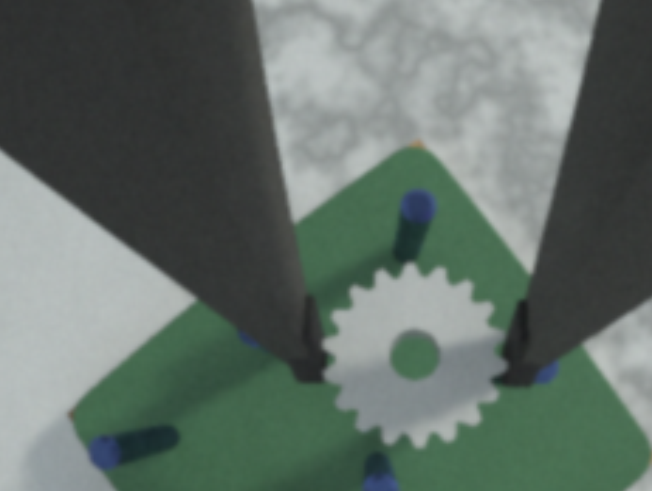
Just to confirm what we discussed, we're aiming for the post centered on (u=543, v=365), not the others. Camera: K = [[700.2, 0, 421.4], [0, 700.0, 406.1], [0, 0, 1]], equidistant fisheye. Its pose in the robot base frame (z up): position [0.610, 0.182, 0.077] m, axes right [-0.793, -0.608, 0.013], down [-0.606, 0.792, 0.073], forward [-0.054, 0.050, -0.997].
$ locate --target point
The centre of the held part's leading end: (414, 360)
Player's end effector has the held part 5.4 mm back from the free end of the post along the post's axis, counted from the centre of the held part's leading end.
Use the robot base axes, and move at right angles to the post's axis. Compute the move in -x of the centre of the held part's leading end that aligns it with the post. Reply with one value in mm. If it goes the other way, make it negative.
22.2
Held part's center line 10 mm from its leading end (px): (414, 354)
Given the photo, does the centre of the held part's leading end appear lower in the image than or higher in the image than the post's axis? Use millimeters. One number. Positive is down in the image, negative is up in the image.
-0.7
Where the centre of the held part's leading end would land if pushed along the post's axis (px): (412, 361)
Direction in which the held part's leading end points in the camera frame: [-0.02, 0.03, 1.00]
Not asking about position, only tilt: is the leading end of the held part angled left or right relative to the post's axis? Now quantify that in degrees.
Right, 3 degrees
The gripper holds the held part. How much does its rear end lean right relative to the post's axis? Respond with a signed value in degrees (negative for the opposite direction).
-3
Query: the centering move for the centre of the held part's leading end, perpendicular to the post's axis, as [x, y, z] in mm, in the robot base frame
[-22.2, -16.0, -1.7]
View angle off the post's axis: 14 degrees
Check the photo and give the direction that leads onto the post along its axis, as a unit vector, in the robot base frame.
[0.02, 0.08, -1.00]
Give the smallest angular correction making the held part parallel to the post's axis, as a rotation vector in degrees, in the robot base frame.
[0, -5, 0]
